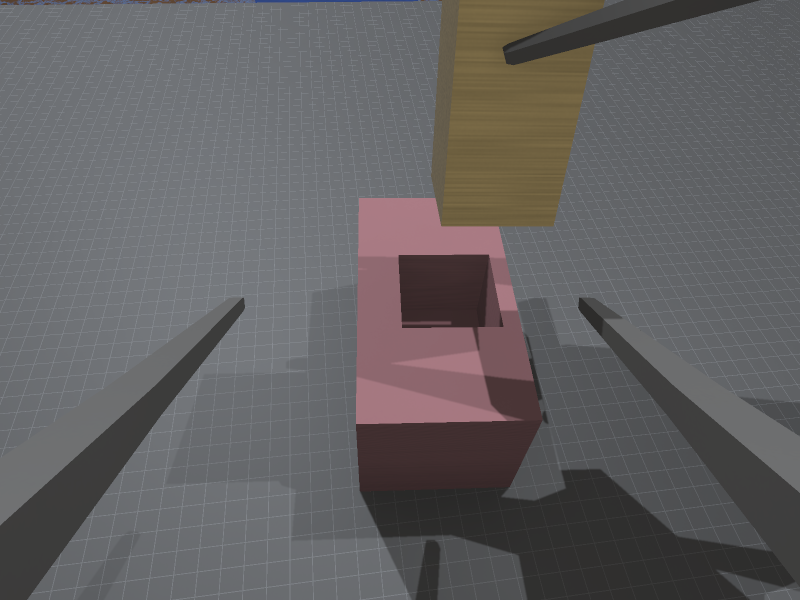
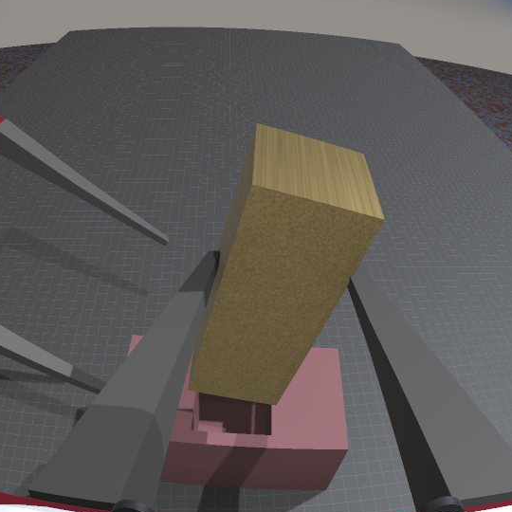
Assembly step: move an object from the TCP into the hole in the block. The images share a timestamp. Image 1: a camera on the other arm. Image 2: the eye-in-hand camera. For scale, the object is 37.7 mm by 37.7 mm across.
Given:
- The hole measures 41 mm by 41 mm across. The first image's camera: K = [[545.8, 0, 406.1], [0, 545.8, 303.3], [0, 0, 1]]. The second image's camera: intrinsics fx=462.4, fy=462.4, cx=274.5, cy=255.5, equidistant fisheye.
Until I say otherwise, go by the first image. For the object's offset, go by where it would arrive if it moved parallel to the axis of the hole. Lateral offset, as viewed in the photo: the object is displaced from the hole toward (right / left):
Right
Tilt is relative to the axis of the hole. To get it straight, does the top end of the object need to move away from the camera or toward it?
Toward
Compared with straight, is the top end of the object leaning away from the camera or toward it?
Away
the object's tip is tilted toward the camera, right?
yes
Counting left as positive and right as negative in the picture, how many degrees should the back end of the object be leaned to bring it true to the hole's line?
-2.9°
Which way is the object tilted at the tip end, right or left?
Right
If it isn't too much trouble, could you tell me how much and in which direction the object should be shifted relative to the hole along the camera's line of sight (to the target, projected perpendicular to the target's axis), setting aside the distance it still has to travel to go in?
2.5 mm toward the camera
